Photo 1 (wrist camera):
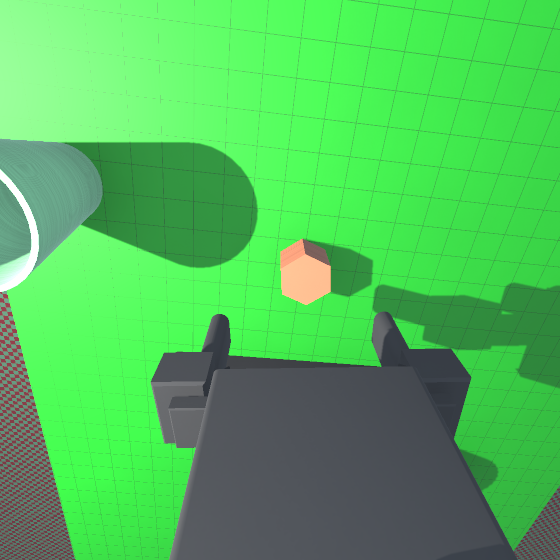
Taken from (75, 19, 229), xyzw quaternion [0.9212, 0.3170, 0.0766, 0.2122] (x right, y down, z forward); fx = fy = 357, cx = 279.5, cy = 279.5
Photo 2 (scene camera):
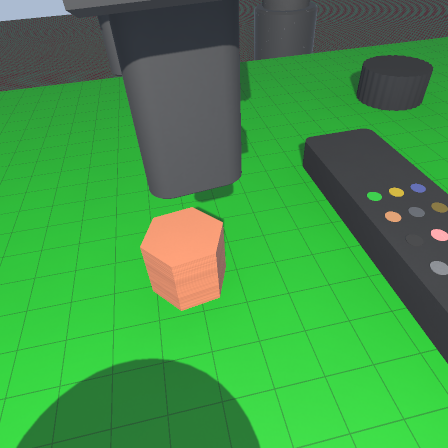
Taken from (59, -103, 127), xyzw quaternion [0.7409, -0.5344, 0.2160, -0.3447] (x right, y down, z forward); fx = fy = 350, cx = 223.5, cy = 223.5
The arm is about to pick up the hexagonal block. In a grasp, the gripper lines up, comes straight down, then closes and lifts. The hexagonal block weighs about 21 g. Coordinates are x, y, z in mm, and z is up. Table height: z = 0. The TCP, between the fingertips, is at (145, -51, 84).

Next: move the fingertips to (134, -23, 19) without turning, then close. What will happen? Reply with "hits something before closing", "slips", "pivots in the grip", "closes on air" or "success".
closes on air

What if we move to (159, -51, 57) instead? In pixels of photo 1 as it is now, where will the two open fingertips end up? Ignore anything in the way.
(256, 315) and (378, 314)

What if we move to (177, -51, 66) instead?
(282, 342) and (406, 340)
